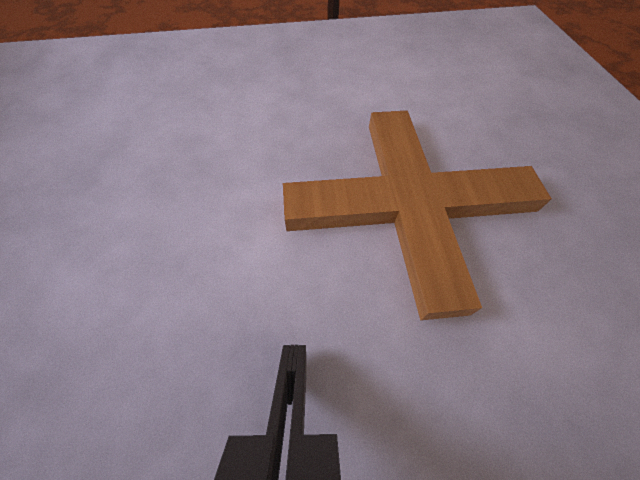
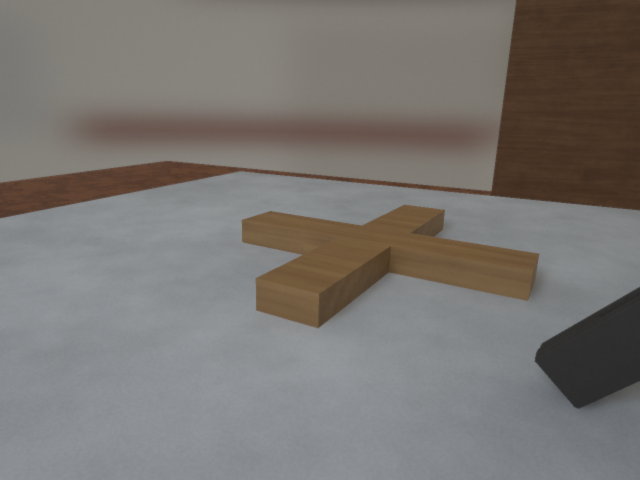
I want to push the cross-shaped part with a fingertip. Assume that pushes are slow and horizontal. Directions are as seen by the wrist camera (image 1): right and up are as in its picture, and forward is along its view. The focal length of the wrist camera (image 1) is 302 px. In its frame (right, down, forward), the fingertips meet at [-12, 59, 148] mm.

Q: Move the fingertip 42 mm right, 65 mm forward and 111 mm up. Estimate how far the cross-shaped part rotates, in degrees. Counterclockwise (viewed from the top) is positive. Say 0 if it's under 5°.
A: -32

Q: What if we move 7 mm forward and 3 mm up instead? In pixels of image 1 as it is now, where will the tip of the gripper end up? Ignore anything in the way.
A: [296, 348]

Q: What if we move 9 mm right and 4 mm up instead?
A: [313, 351]
